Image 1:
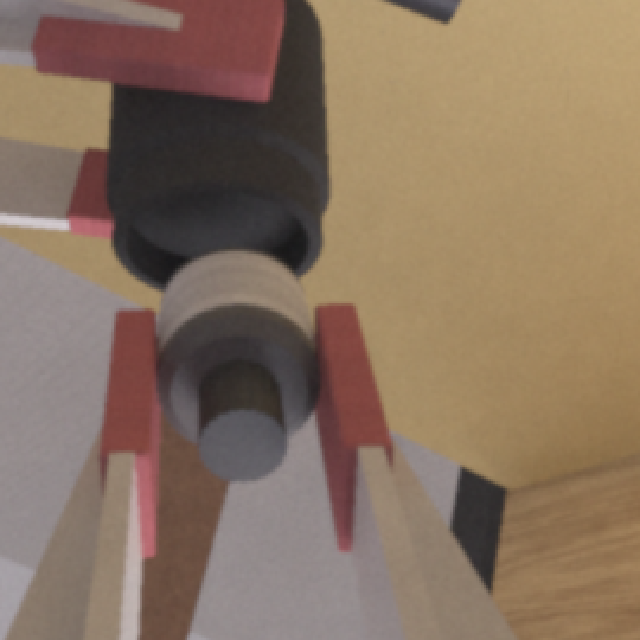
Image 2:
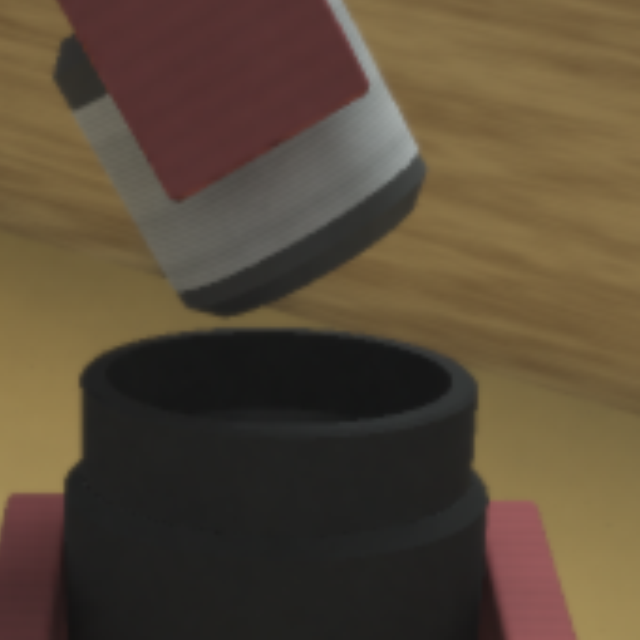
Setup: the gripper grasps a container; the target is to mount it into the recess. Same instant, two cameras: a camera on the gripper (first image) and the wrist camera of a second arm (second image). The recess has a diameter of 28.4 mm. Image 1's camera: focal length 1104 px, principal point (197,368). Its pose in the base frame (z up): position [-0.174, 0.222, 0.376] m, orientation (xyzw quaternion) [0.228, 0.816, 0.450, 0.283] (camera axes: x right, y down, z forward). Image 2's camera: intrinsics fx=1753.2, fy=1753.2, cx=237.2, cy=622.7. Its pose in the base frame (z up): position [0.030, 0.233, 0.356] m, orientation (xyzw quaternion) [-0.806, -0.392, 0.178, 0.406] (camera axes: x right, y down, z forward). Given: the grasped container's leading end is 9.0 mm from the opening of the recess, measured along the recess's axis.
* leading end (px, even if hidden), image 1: (232,307)
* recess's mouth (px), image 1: (217,247)
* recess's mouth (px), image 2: (278,373)
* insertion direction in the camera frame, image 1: [0.02, -0.88, 0.47]
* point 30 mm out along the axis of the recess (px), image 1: (215,424)
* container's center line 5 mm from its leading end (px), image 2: (285,203)
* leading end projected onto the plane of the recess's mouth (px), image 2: (311,366)

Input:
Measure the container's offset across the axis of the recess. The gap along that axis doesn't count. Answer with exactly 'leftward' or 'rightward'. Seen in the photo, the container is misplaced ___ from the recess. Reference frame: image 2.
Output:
rightward

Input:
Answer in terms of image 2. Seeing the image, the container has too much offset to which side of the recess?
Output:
The right
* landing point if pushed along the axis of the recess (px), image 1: (232,257)
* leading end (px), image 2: (315,257)

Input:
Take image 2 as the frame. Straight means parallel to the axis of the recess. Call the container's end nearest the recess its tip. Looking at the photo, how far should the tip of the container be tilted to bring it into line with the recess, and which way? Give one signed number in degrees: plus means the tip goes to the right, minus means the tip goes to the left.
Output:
-31°

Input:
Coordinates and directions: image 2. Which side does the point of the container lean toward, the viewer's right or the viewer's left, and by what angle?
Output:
The viewer's right, 31°

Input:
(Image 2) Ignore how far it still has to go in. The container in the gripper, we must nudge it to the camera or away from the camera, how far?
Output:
To the camera, 3 mm.

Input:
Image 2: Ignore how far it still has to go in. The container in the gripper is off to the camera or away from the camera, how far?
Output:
Away from the camera, 3 mm.
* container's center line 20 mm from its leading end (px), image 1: (238,376)

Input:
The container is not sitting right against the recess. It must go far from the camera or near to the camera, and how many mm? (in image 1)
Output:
Near to the camera, by 3 mm.

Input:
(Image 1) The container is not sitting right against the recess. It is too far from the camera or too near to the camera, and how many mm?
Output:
Too far from the camera, by 3 mm.
